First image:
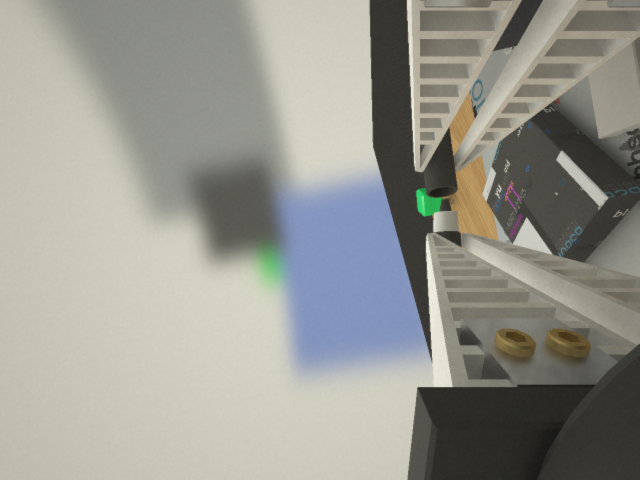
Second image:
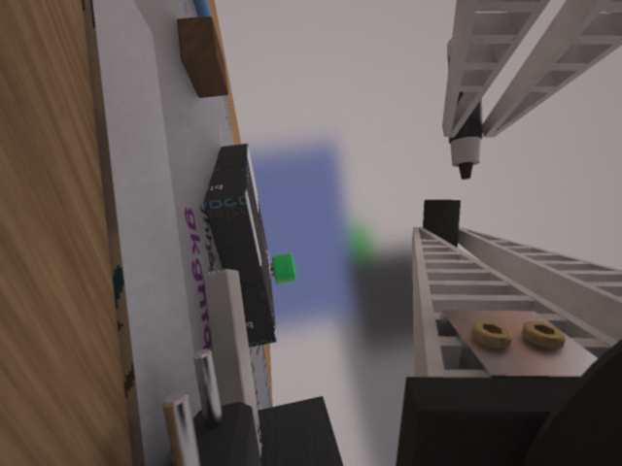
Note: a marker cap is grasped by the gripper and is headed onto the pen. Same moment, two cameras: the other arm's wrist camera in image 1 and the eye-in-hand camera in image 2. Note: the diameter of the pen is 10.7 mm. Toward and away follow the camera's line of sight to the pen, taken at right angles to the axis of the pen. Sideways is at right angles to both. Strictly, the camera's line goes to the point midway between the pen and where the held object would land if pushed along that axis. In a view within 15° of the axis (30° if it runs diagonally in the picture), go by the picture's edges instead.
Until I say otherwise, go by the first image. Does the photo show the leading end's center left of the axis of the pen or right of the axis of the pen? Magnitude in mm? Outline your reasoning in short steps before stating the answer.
Leading end at (441, 192), pen at (445, 199)
Gap along the axis ≈ 6.5 mm
Pushed straight on, it lands at (442, 205)
Its miss has a component of 3.1 px left
Scale that way ≈ 2.31 px/mm
Offset = 3.1 / 2.31 = 1.3 mm
=> 1.3 mm left

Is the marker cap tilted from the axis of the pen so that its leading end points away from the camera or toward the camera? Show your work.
Leading end at (441, 192)
20 mm back along its center line: (437, 155)
If it were straight, that would be at (440, 152)
The difference has a component of 2.2 px away from the camera
At about 0.66 px/mm, that's 2.2 / 0.66 = 3.3 mm
Its back end leans asin(3.3 / 20) = 9° that way, so its leading end points toward the camera
=> Toward

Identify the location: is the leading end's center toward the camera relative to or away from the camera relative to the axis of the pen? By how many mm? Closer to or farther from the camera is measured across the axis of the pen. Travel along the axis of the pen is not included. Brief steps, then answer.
The first image: leading end at (441, 192), pen at (445, 199)
The second image: leading end at (442, 199), pen at (465, 178)
Let g be the gap along the axis, d the offset away from the first image's camera, and s the offset to the right in the first image
s ≈ -1.3 mm
In the first image it looks 3.9 mm out along the axis: 0.98 g - 0.19 d = 3.9
In the second image it looks -9.2 mm across the axis (right is positive): -0.77 d - 0.64 s = -9.2
Solving: g = 6.5 mm, d = 13.0 mm
=> 13.0 mm away

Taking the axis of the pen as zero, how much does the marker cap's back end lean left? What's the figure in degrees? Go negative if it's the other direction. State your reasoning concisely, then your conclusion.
Leading end at (441, 192)
20 mm back along its center line: (437, 155)
If it were straight, that would be at (440, 152)
The difference has a component of 3.3 px left
At about 2.15 px/mm, that's 3.3 / 2.15 = 1.5 mm
Its back end leans asin(1.5 / 20) = 4° that way, so its leading end points right
=> 4
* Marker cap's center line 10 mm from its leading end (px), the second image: (440, 222)
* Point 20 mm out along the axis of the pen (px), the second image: (466, 229)
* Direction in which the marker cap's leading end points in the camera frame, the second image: [0.00, -0.99, -0.14]
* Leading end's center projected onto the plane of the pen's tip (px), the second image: (442, 185)
